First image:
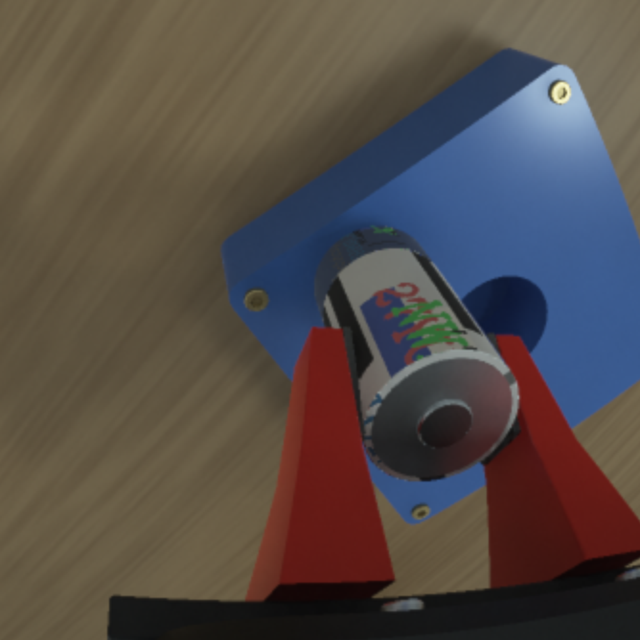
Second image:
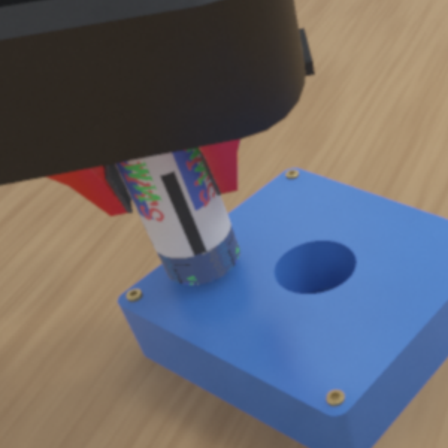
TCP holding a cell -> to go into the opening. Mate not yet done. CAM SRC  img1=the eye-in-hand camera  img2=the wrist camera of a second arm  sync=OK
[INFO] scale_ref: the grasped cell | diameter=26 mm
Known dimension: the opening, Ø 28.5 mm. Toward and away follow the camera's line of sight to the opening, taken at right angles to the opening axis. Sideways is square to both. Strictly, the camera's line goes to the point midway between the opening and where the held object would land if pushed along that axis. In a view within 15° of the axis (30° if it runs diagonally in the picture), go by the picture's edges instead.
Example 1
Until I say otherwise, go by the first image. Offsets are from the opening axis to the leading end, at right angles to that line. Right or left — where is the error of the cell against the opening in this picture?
Left
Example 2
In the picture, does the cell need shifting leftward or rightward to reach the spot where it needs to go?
It needs shifting rightward.
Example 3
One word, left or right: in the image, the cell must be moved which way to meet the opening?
right
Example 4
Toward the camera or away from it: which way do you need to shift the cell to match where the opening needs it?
Away
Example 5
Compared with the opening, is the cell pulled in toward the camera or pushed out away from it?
Pulled in
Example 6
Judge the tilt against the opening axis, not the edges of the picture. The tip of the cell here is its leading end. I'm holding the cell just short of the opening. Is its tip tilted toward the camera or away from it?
Away from the camera.
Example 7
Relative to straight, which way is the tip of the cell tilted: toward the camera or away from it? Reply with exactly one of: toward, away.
away
